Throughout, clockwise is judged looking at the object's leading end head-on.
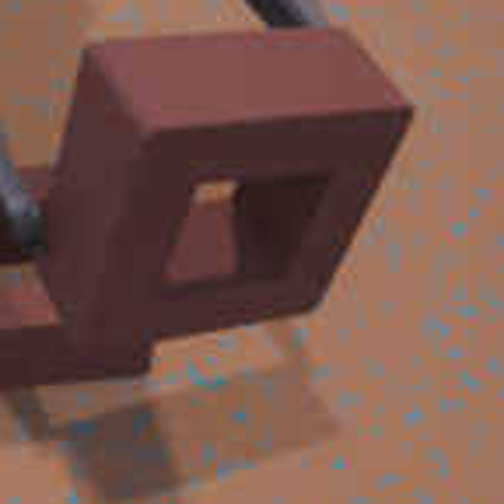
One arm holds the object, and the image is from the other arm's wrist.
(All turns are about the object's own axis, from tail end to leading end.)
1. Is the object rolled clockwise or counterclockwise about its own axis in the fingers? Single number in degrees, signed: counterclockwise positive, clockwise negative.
-21
